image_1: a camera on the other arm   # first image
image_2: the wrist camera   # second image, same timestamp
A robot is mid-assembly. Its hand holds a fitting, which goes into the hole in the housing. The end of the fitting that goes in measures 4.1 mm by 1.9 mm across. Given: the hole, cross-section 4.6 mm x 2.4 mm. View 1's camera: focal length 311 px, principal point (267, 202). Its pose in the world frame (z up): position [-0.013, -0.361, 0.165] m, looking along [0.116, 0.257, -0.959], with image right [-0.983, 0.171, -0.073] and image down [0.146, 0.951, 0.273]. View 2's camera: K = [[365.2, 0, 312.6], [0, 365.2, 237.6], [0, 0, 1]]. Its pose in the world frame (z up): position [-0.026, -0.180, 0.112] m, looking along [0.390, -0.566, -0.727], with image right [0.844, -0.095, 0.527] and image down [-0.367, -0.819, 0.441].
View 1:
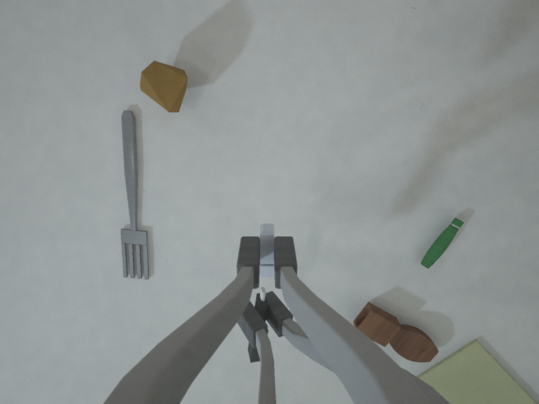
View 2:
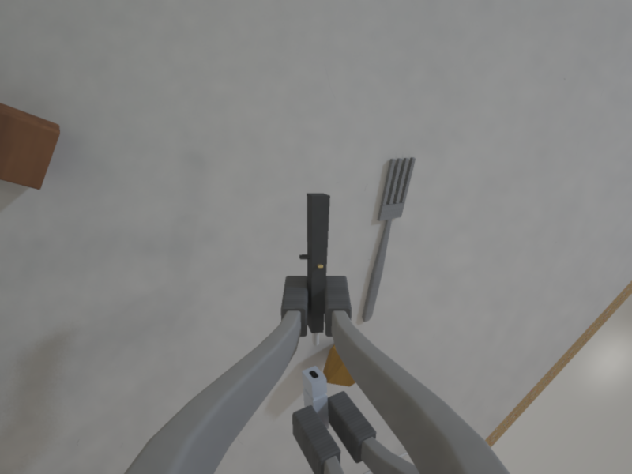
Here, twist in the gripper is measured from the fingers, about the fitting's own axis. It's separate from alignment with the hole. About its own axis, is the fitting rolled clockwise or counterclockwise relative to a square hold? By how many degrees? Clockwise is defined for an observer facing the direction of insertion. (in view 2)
Can't tell exactly from this view: somewhere between 6 degrees clockwise and 26 degrees counterclockwise. A closer look or another angle would help.
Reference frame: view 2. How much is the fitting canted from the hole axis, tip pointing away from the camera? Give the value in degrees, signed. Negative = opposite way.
-5
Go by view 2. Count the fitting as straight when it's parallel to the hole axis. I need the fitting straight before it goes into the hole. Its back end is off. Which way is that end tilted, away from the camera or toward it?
Away from the camera.
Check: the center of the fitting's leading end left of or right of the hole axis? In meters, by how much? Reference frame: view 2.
Right, 0.001 m
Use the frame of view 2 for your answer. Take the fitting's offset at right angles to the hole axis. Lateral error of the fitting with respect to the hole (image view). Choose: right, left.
Right
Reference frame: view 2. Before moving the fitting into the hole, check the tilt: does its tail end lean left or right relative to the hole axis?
Right
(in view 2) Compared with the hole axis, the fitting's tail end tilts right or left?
Right
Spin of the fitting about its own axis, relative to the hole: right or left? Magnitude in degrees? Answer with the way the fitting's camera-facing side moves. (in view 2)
Can't tell exactly from this view: probably between 24 degrees left and 8 degrees right. A closer look or another angle would help.
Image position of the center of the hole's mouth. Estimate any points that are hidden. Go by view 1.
(267, 271)
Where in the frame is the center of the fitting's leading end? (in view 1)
(263, 289)
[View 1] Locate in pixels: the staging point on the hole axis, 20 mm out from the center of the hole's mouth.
(267, 302)
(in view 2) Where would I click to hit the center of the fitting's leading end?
(315, 342)
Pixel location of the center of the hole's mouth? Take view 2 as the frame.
(313, 374)
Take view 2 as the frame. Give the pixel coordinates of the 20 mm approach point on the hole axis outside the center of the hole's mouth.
(310, 325)
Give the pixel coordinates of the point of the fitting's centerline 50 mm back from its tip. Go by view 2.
(317, 202)
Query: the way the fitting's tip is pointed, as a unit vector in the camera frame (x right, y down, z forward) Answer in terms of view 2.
[-0.02, 0.98, 0.22]
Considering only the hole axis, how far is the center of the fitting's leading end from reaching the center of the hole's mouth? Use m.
0.012 m
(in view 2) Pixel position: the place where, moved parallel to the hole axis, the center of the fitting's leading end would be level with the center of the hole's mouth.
(317, 371)
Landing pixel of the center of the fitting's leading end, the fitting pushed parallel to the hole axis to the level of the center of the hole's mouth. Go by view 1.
(263, 270)
